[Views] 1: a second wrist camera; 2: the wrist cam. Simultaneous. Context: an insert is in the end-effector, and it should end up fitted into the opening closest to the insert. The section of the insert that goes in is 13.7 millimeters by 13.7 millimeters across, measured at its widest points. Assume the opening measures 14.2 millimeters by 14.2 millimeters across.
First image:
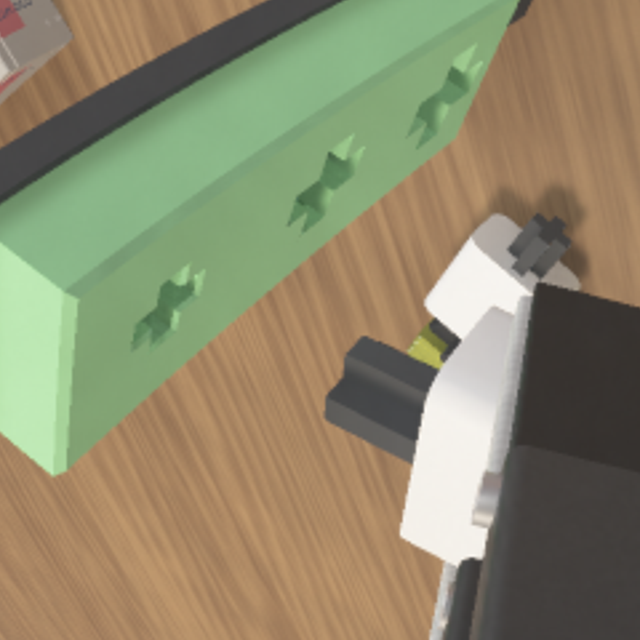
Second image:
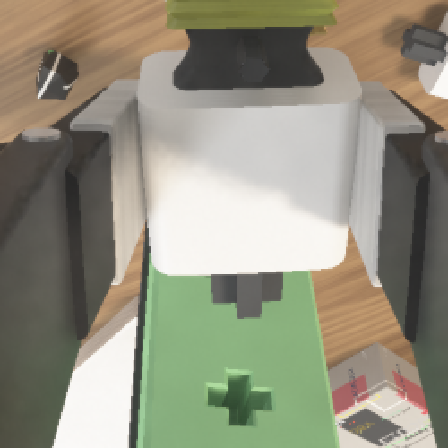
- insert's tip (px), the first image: [349, 378]
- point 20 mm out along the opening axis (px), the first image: [274, 388]

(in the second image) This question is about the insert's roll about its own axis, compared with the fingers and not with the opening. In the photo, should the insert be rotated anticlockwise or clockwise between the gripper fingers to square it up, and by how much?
It should be rotated 4° clockwise between the fingers.
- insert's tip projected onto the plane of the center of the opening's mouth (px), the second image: [220, 374]
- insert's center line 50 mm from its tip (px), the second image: [248, 72]

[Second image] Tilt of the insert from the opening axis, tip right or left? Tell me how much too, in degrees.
right, 12°

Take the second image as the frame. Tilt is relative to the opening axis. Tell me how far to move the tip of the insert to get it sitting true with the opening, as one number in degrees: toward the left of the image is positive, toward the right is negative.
12°
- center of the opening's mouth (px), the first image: [168, 310]

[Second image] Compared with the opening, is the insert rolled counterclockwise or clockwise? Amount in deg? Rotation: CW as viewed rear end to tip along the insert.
counterclockwise, 1°
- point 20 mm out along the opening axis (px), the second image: [261, 343]
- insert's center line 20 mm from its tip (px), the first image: [475, 440]
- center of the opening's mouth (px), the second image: [240, 397]

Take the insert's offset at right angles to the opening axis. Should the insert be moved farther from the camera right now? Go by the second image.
No

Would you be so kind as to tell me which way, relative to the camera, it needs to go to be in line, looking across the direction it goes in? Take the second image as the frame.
Toward the camera
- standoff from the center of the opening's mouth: 27.8 mm
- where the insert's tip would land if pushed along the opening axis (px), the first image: [199, 269]
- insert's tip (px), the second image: [246, 294]
